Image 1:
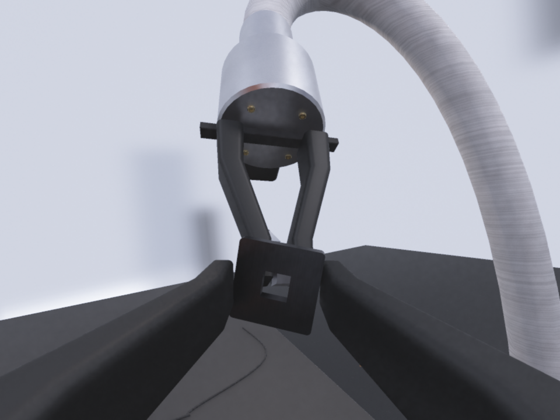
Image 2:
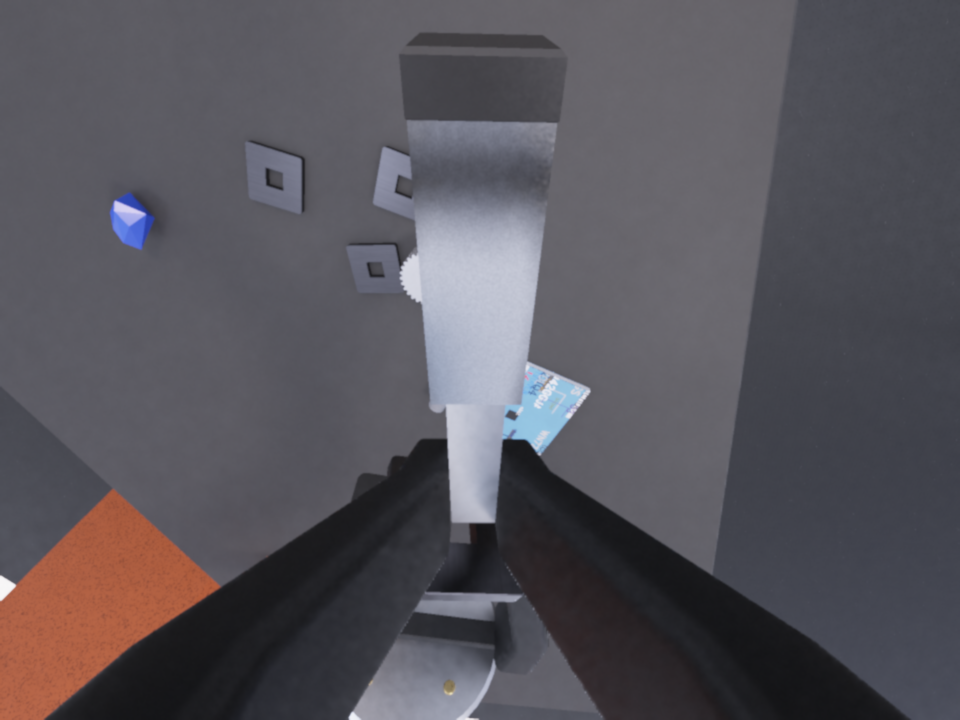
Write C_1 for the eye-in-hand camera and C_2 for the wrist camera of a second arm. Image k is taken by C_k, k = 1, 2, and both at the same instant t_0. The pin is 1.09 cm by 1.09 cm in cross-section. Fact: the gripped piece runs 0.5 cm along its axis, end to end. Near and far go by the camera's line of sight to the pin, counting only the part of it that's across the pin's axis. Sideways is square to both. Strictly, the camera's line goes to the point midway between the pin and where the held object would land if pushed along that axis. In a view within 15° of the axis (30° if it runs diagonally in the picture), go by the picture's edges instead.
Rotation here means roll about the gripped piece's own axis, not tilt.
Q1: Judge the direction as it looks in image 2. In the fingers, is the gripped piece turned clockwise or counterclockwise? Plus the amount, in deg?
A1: counterclockwise, 8.5°
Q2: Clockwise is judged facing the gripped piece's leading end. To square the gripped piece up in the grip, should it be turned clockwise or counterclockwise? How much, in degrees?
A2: clockwise, 8.5°
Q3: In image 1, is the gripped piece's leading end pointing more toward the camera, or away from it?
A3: away
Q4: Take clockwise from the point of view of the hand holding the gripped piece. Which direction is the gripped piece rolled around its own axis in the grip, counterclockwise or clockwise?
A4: clockwise
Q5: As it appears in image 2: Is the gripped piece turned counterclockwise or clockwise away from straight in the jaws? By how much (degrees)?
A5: counterclockwise, 8.5°
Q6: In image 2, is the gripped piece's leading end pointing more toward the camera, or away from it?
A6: toward
